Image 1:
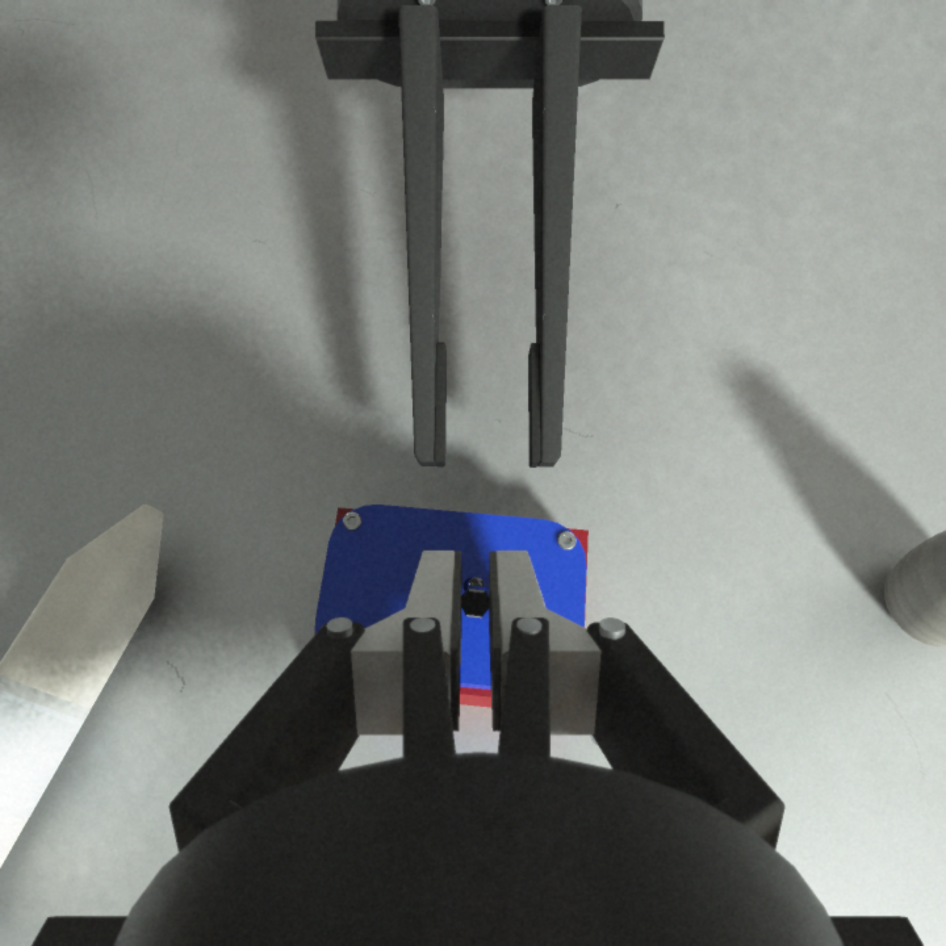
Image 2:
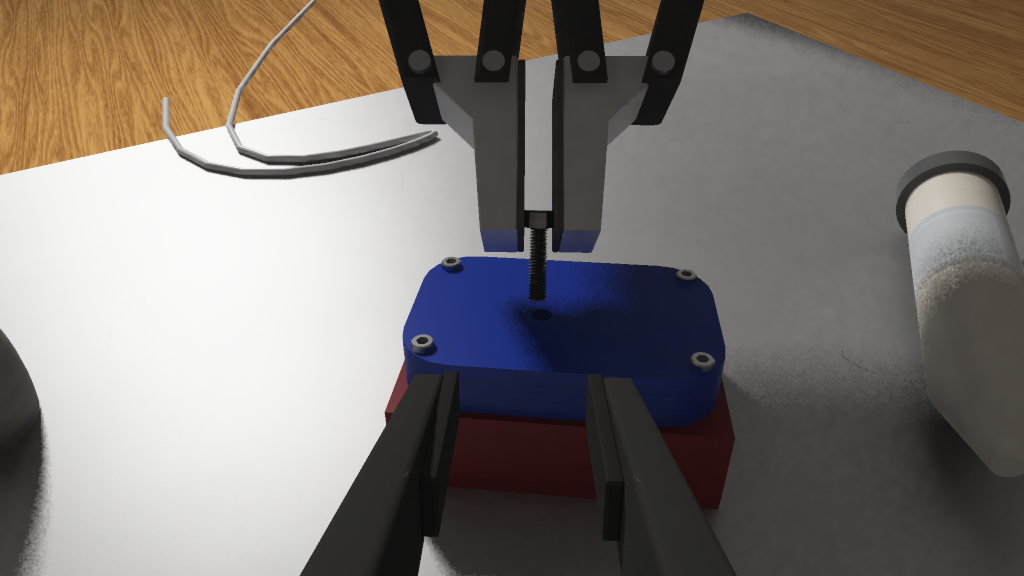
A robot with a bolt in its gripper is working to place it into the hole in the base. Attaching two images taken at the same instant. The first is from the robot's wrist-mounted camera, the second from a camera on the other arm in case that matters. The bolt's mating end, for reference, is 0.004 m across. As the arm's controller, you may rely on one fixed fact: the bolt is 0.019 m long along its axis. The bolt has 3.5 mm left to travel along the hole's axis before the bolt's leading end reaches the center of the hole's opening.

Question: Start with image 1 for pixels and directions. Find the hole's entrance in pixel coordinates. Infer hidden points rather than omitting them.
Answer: (471, 585)
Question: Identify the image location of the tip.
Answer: (475, 584)
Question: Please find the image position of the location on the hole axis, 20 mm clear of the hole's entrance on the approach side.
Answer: (471, 567)
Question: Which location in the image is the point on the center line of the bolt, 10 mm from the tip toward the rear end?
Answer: (475, 594)
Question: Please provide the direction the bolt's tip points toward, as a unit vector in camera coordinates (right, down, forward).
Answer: [0.01, -0.06, 1.00]
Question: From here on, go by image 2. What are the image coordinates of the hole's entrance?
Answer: (541, 314)
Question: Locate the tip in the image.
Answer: (537, 300)
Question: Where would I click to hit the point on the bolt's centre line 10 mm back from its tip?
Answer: (538, 253)
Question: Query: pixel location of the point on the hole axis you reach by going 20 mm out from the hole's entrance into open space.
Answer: (543, 233)
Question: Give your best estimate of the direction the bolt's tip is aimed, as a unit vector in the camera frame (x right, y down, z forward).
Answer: [-0.02, 0.99, 0.14]
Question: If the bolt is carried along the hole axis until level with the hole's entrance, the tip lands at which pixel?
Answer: (537, 313)
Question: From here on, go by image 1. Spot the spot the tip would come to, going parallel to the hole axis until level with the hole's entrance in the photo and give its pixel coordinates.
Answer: (475, 587)
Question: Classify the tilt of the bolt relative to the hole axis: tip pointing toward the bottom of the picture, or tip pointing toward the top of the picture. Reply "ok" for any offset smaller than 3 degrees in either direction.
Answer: Up
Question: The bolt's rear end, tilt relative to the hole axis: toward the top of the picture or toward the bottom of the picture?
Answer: Down
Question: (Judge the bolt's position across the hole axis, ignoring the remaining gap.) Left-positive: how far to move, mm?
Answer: 1 mm
